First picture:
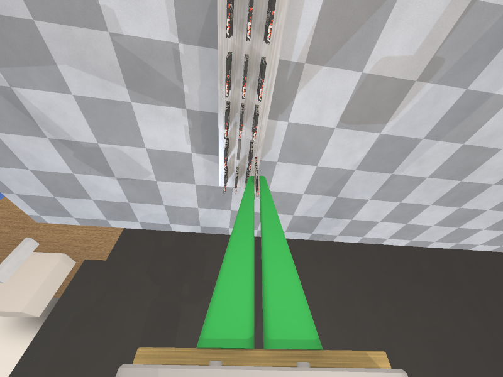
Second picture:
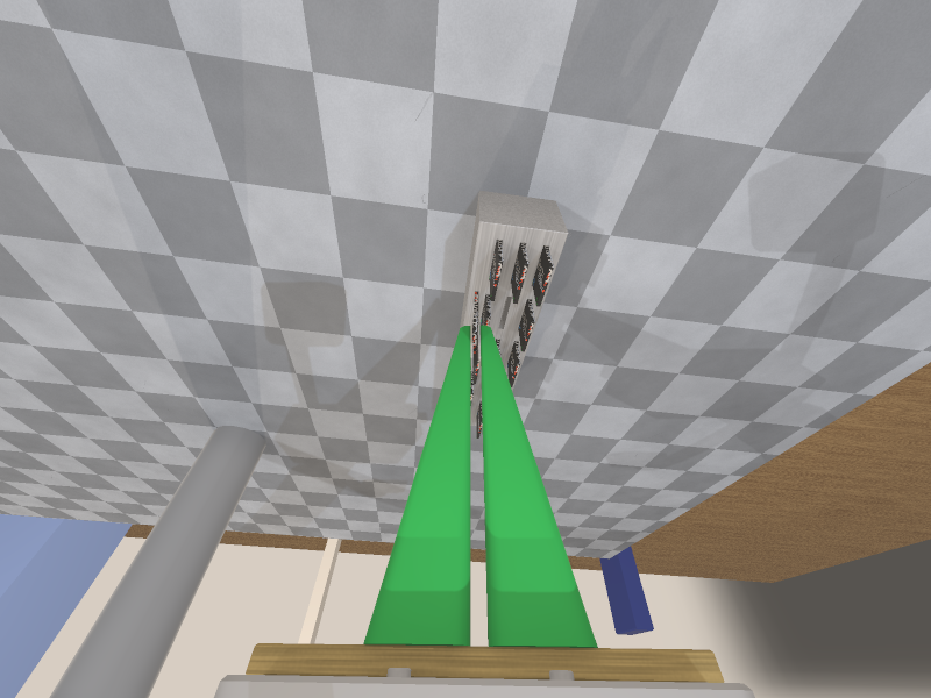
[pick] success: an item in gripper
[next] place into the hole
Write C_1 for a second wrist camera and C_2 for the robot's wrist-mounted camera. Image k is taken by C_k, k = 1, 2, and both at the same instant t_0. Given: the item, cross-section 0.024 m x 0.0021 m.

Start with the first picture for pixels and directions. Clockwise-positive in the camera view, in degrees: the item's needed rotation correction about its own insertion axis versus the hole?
9°

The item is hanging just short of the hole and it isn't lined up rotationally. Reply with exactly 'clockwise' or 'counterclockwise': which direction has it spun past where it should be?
counterclockwise

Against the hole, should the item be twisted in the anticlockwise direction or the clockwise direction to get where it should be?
clockwise

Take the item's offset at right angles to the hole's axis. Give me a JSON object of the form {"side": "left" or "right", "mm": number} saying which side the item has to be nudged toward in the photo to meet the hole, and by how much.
{"side": "left", "mm": 17.6}

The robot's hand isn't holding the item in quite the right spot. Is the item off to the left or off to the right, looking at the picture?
It's off to the right.

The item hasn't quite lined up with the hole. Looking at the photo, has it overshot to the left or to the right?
It has overshot to the right.

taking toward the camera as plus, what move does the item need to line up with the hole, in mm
+12.0 mm
